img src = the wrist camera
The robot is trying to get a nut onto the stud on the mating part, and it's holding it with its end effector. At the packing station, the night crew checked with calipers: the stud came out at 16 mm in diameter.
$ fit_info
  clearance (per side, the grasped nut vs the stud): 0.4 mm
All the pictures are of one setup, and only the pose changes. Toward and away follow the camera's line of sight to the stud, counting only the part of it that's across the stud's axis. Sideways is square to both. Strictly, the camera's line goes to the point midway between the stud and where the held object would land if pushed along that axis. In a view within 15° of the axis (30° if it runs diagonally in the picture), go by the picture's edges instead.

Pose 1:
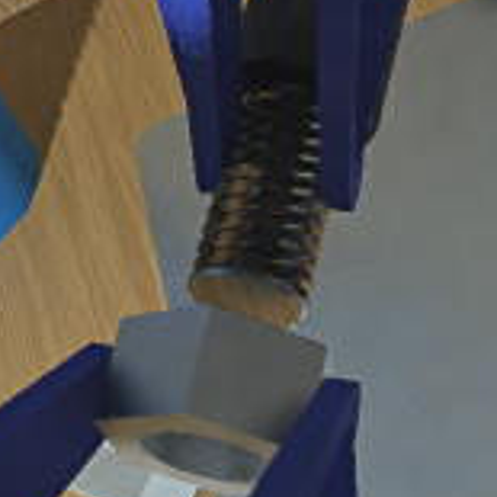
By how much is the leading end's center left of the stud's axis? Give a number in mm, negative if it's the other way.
0
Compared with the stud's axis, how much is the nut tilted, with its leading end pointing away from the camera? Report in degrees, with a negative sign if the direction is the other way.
0
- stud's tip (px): (245, 303)

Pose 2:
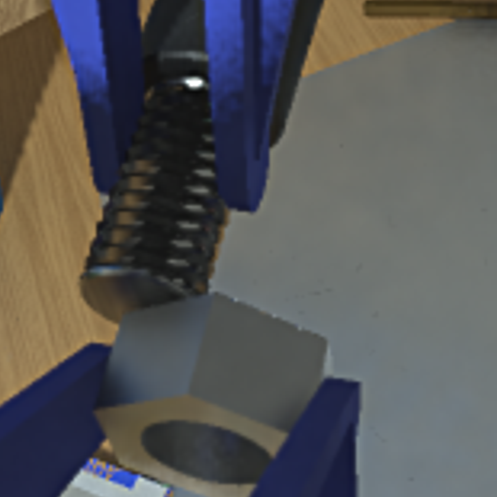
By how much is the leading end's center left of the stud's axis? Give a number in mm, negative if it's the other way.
-13
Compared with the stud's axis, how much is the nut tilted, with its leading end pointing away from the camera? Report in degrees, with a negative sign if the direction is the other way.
4
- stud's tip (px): (137, 305)

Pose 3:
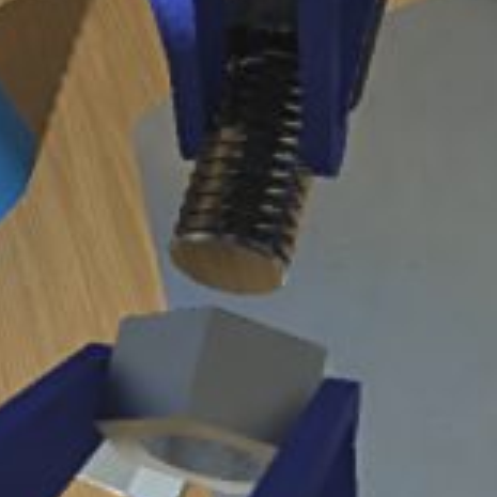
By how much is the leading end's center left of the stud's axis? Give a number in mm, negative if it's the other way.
-3
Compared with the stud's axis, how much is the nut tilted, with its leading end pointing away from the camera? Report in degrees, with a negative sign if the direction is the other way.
-1
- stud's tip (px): (226, 268)

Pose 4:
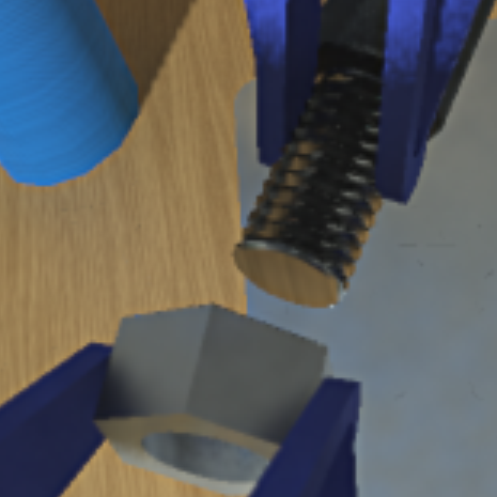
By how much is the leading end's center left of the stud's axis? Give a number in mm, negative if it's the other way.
2
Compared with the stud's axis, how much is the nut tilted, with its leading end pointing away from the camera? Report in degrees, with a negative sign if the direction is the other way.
4
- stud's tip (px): (286, 278)

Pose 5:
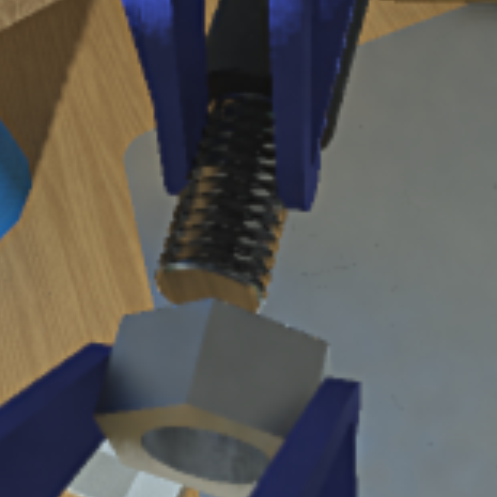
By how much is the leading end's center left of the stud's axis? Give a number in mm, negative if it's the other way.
-5
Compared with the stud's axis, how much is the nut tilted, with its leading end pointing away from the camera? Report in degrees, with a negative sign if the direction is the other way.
3
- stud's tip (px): (208, 295)

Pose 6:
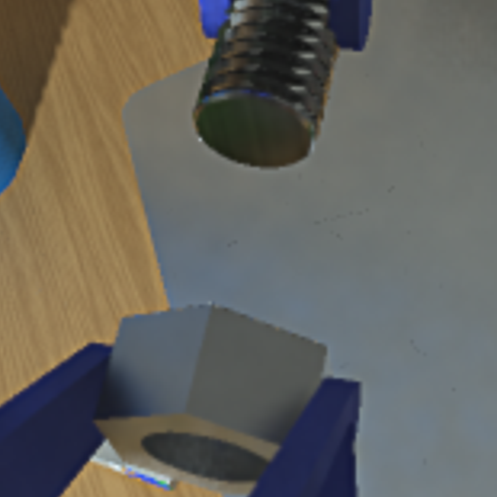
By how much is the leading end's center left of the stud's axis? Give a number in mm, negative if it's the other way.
-4
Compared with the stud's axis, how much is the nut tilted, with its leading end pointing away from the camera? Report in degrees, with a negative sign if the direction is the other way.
-1
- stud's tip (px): (253, 134)

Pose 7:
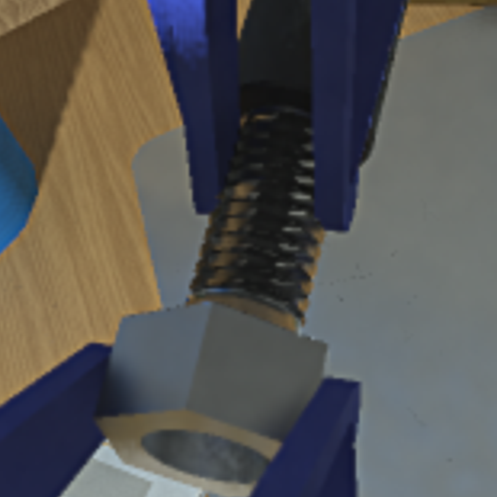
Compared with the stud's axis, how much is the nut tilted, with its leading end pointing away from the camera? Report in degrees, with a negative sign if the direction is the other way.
1
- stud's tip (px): (242, 323)
